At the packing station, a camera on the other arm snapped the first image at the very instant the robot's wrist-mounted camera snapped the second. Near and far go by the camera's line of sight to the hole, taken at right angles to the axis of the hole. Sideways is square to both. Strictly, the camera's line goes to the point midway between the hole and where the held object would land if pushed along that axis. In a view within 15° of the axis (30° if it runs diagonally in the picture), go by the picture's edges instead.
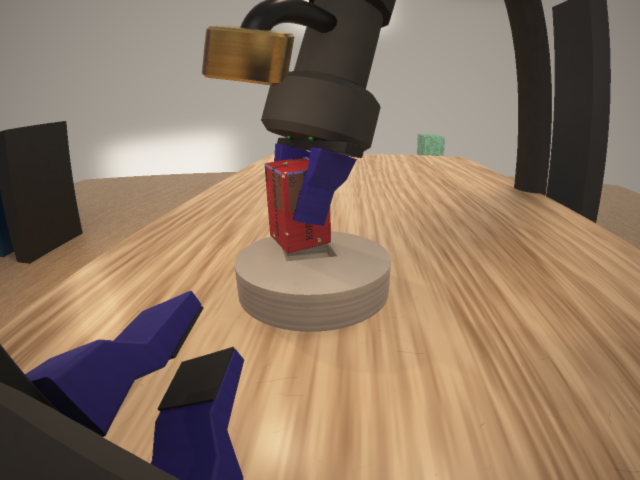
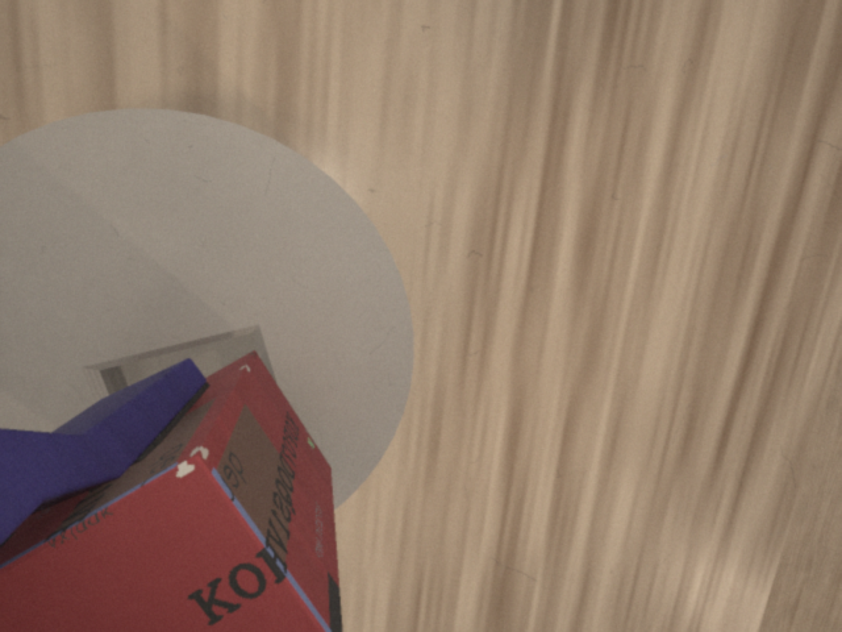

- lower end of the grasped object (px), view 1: [299, 239]
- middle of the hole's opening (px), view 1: [309, 248]
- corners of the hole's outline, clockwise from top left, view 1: [283, 242], [326, 238], [338, 255], [288, 259]
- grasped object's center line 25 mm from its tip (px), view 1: [297, 204]
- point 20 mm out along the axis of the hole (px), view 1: [308, 219]
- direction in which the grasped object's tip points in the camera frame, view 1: [0.02, 0.91, 0.41]
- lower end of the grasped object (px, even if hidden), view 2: [229, 448]
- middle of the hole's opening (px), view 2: [199, 421]
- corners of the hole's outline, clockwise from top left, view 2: [95, 373], [252, 335], [292, 463], [149, 504]
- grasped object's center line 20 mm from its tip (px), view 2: [209, 496]
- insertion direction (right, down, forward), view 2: [-0.20, -0.23, 0.95]
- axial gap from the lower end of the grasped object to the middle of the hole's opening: 5 mm
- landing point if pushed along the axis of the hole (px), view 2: [233, 437]
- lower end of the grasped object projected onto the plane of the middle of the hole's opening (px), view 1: [299, 246]
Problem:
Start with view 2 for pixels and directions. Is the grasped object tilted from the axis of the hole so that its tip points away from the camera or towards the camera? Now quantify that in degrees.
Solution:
4.8 degrees away
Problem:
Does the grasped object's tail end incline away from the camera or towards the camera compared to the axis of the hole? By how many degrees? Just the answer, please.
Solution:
4.8 degrees towards
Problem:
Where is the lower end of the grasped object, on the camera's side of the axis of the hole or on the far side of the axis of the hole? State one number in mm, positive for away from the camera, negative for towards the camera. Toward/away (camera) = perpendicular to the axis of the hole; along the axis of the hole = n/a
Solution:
+1
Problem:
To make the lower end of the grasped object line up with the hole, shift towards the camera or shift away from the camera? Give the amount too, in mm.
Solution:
1 mm towards
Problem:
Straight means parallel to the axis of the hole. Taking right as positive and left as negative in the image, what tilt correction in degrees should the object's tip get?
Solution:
-1.8°
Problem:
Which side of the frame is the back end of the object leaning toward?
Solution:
Left
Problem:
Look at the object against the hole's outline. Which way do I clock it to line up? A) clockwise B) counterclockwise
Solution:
A
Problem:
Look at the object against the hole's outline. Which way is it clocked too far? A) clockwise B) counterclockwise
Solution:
B
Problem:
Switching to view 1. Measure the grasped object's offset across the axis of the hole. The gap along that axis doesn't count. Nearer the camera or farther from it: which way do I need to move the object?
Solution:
Nearer the camera.
